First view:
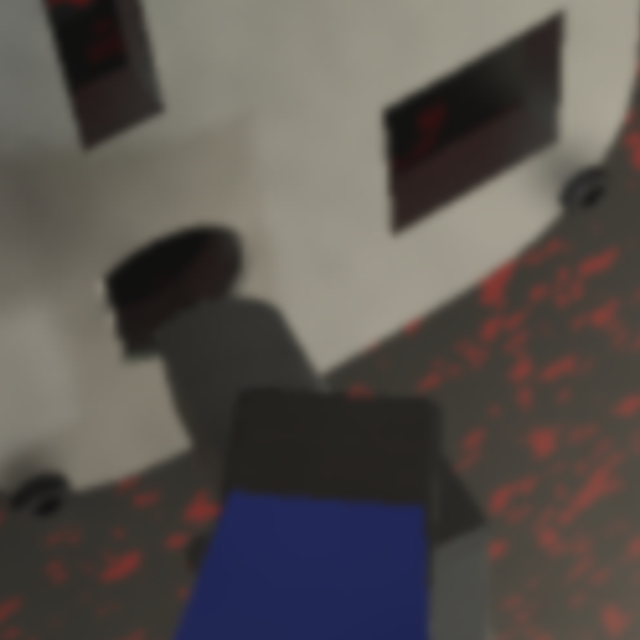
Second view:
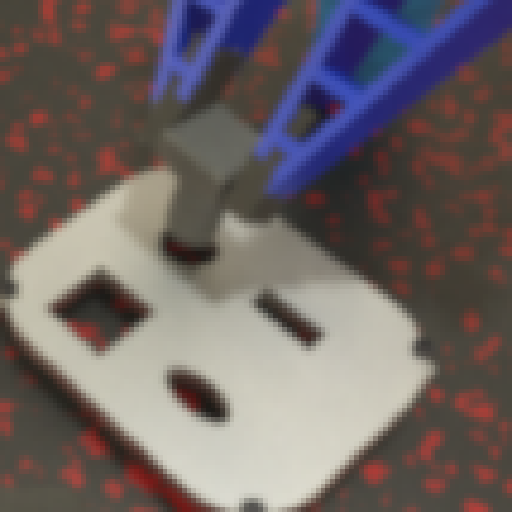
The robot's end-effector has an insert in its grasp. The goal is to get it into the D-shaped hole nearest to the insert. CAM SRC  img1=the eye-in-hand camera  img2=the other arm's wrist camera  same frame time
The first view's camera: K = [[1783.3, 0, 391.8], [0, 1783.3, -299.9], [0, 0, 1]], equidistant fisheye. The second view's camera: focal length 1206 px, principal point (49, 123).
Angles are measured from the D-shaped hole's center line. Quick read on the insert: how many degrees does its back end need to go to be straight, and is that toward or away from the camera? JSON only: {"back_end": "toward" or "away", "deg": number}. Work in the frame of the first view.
{"back_end": "away", "deg": 5}

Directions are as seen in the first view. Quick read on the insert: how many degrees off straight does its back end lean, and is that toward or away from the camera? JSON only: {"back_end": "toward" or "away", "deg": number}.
{"back_end": "toward", "deg": 5}

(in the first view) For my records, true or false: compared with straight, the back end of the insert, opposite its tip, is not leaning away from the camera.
True

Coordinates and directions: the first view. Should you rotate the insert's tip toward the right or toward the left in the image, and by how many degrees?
Toward the left, 6°

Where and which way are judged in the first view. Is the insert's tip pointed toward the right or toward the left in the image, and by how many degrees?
Toward the right, 6°

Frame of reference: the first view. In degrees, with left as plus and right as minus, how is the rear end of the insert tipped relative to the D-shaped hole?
+6°
